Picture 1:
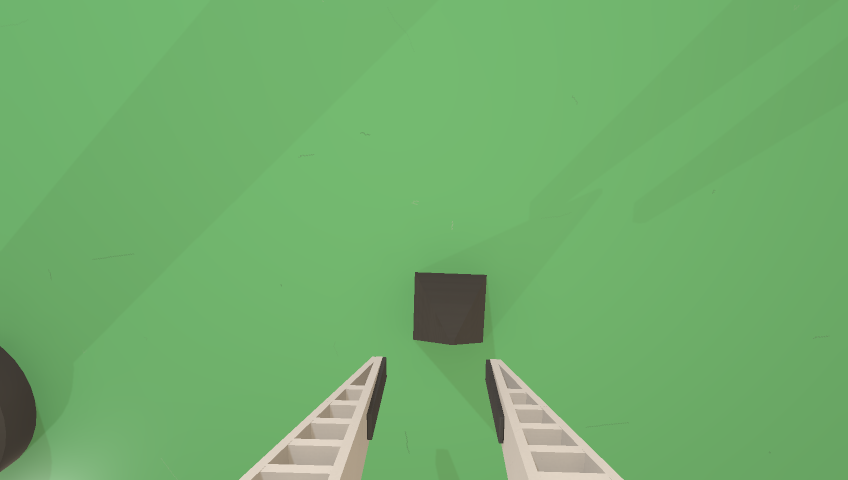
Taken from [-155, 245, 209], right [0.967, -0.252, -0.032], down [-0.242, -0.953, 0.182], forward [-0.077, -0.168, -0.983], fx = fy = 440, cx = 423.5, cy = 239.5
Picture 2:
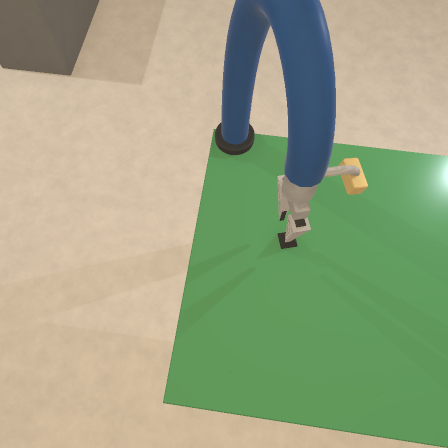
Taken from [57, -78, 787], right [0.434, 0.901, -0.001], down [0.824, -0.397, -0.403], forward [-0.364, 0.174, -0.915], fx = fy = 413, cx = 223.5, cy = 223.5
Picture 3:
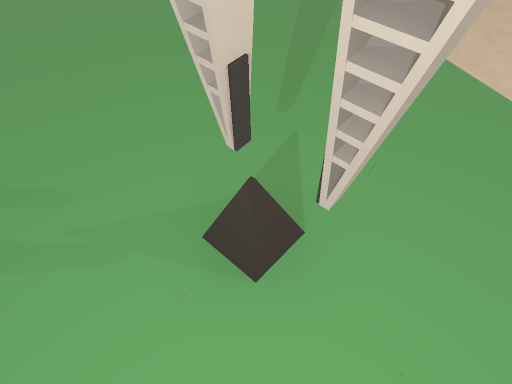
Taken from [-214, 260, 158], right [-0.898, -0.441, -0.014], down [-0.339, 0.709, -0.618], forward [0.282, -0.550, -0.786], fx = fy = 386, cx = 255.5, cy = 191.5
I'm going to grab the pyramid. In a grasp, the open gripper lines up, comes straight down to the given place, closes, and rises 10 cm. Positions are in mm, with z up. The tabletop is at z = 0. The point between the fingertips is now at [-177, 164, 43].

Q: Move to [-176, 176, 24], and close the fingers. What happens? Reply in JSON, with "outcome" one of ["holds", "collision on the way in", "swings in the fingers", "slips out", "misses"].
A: {"outcome": "holds"}

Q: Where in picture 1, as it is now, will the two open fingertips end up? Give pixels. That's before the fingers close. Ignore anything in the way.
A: [385, 322] and [475, 324]
